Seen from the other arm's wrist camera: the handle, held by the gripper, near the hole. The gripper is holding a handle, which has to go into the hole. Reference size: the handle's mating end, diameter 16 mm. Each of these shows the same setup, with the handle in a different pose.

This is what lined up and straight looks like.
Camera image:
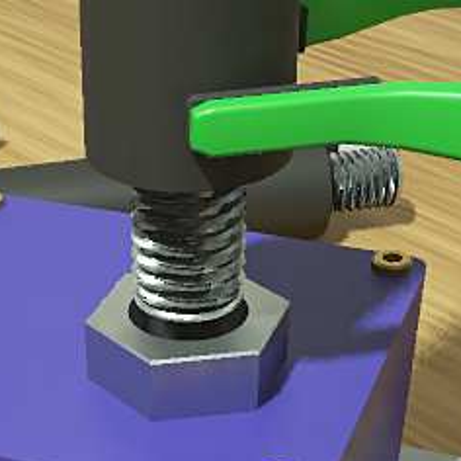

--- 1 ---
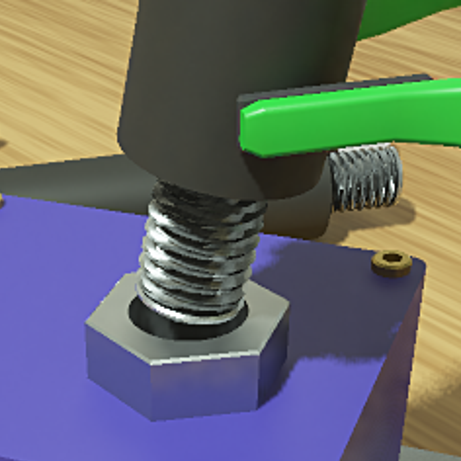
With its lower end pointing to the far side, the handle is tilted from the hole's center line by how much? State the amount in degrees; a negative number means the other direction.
0.6
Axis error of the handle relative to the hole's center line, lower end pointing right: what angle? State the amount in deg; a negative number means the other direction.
-10.7
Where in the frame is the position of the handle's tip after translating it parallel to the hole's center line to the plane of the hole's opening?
[188, 310]

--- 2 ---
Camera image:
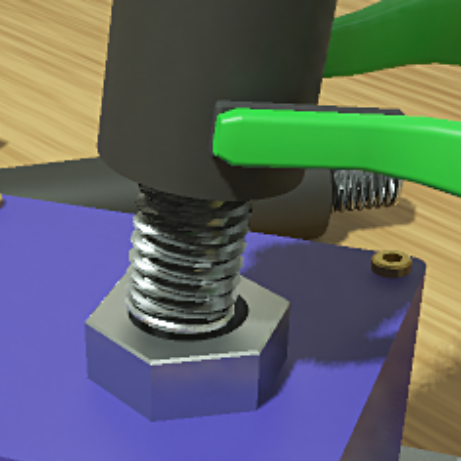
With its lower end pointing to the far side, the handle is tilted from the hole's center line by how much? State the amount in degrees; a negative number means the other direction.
-2.3
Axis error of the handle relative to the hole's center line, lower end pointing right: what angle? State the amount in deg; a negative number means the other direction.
-7.8
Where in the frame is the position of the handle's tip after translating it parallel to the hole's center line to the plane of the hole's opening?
[178, 317]

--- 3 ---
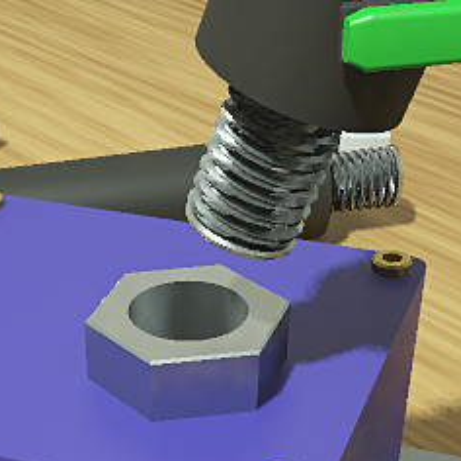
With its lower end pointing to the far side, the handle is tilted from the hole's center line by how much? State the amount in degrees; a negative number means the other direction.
2.6
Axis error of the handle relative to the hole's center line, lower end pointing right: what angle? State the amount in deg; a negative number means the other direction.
-18.5
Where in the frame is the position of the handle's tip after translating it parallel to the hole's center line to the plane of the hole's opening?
[235, 319]

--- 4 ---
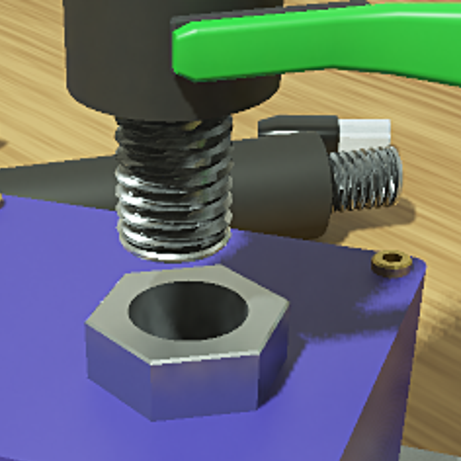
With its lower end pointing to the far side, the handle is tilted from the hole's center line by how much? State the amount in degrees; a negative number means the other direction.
0.0
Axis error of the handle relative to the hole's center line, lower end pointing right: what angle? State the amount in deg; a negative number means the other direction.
0.0
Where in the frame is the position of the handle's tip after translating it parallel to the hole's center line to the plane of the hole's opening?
[174, 304]

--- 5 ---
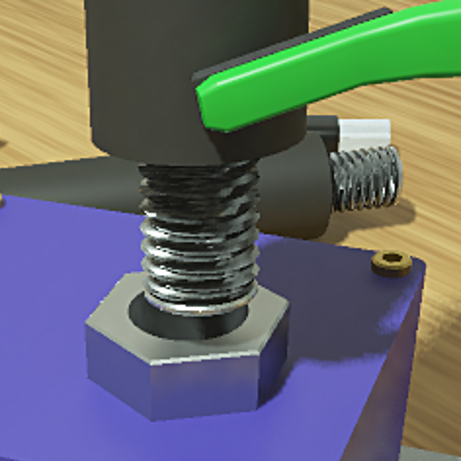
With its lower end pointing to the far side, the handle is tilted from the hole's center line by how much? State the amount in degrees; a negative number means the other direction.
-5.6
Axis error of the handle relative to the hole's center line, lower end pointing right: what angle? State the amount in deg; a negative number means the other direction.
1.3
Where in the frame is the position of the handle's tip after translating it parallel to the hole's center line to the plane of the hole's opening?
[200, 330]

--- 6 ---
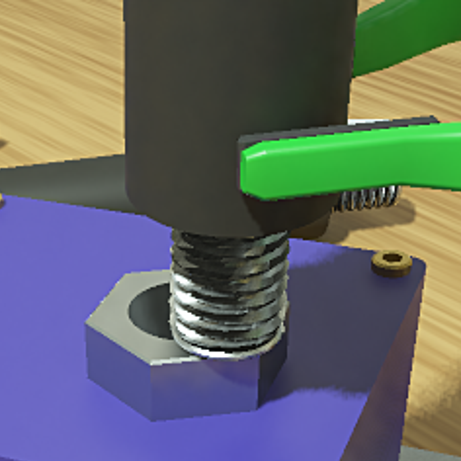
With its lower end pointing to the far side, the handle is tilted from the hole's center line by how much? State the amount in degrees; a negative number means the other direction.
2.4
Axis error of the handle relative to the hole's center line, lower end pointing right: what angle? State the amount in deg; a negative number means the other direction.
-0.7
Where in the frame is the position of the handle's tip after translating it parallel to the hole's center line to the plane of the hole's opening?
[226, 334]

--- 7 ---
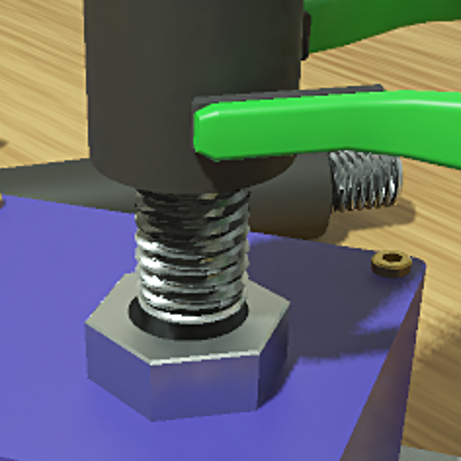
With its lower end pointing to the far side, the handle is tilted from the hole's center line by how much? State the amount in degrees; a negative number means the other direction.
-0.1
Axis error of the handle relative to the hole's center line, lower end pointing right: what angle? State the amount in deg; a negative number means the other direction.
0.0
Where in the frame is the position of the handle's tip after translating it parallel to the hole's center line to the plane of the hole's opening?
[191, 309]
